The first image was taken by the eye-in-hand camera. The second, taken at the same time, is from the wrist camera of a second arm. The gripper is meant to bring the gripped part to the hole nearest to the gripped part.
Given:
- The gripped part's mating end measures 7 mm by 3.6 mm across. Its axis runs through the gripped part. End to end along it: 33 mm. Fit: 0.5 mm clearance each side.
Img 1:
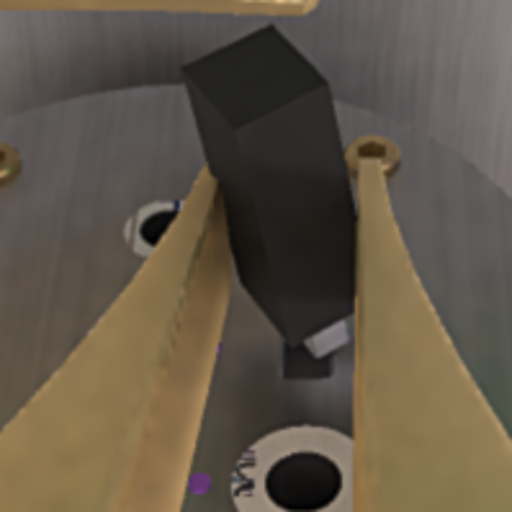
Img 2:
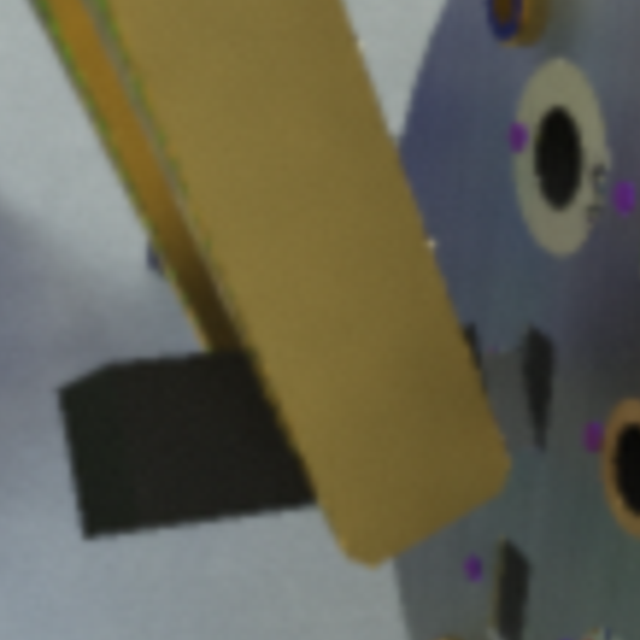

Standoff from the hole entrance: 0.9 mm
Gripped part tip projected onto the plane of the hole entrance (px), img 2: (525, 400)
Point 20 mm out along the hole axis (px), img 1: (299, 190)
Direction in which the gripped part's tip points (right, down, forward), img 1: [0.13, 0.76, 0.63]
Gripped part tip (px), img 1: (315, 329)
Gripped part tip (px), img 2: (513, 402)

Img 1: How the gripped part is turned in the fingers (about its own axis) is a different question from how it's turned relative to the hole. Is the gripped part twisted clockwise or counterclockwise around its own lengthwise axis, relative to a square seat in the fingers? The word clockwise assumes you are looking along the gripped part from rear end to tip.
Counterclockwise
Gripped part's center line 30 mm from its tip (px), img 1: (259, 98)
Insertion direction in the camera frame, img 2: [0.93, -0.13, 0.34]
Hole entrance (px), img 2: (532, 389)

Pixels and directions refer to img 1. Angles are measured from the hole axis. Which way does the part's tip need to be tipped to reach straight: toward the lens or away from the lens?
Toward the lens, by 2°.
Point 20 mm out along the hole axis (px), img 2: (269, 415)
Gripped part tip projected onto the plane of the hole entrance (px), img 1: (316, 335)

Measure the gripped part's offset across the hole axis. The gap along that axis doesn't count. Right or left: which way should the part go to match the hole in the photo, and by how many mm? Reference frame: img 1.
Left, 0.9 mm

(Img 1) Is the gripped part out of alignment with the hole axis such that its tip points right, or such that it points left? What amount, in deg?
Right, 8 degrees

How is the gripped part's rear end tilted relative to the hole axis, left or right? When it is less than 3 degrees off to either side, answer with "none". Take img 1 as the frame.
Left
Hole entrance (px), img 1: (307, 344)

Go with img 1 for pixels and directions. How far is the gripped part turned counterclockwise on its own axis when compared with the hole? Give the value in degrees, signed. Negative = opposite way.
30

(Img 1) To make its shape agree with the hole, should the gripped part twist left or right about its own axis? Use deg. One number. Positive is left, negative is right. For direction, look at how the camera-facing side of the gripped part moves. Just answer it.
30

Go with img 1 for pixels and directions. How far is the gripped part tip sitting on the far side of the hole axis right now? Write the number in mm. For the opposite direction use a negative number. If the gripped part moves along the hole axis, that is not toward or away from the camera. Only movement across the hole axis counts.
1.1

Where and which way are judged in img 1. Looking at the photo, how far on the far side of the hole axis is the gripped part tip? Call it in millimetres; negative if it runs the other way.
1.1

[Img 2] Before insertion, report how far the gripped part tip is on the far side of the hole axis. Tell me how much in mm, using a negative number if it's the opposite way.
1.2
